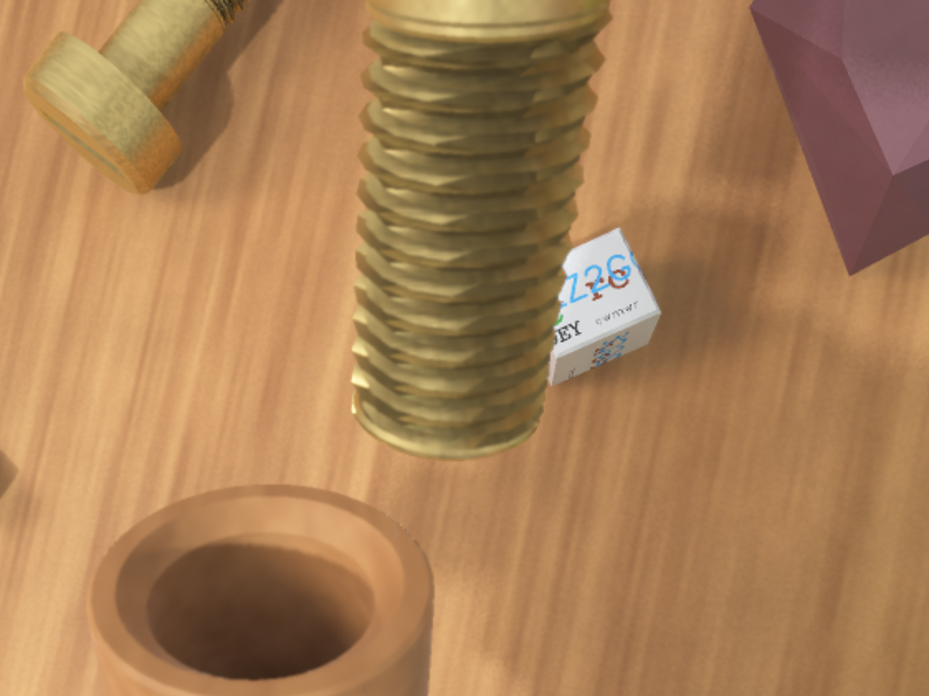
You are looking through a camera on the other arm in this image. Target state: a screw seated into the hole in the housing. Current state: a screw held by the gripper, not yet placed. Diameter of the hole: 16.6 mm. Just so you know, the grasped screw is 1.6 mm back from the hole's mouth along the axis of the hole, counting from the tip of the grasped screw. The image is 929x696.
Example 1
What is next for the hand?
Shift the screw 14 mm to the left and 20 mm toward the viewer. Then push it straight in.
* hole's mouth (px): (258, 579)
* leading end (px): (445, 411)
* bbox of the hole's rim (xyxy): [143, 511, 375, 658]
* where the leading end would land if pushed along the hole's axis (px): (444, 428)
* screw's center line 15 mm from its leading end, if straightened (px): (456, 235)
